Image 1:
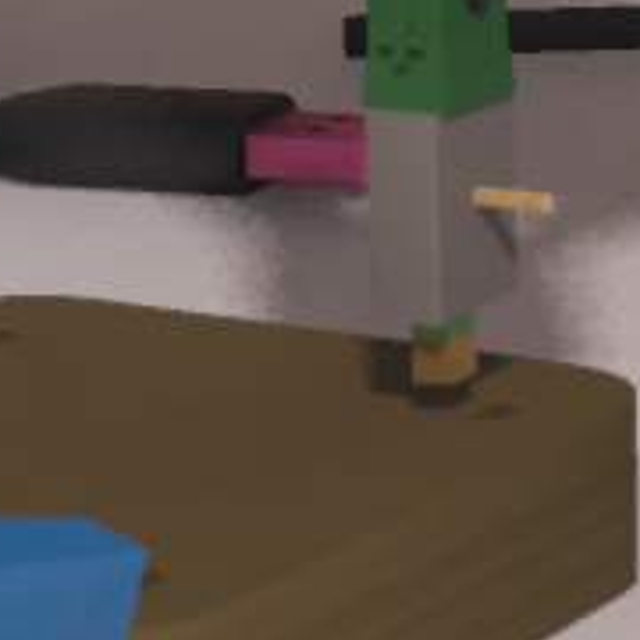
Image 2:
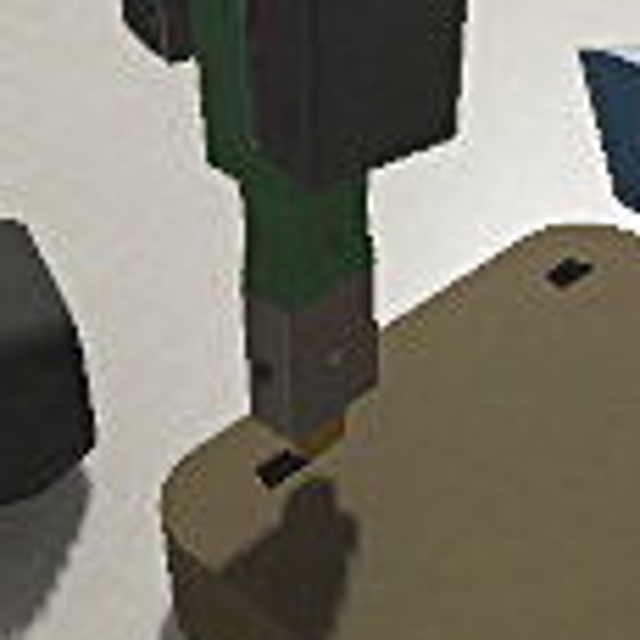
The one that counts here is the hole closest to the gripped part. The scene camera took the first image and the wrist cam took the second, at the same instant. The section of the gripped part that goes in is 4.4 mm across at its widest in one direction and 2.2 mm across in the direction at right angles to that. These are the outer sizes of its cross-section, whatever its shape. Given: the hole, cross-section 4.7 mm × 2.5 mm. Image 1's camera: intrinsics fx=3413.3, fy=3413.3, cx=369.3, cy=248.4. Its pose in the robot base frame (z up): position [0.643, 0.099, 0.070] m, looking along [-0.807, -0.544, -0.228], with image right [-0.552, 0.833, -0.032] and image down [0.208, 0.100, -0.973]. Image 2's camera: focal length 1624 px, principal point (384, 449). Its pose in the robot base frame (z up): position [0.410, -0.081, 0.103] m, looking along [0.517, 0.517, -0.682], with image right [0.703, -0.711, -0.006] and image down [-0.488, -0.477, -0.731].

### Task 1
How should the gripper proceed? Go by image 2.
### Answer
Move the gripped part 3 mm left. Then push it straight in.
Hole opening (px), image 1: (496, 409)
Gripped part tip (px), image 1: (447, 377)
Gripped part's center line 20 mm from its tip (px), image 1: (438, 53)
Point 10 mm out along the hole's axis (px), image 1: (492, 250)
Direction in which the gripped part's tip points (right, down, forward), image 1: [0.03, 0.97, 0.23]
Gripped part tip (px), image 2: (316, 444)
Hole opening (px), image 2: (280, 467)
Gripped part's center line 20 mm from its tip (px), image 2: (307, 238)
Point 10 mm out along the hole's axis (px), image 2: (274, 372)
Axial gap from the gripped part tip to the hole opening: 2 mm
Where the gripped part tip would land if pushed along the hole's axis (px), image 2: (317, 465)
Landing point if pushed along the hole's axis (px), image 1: (448, 414)
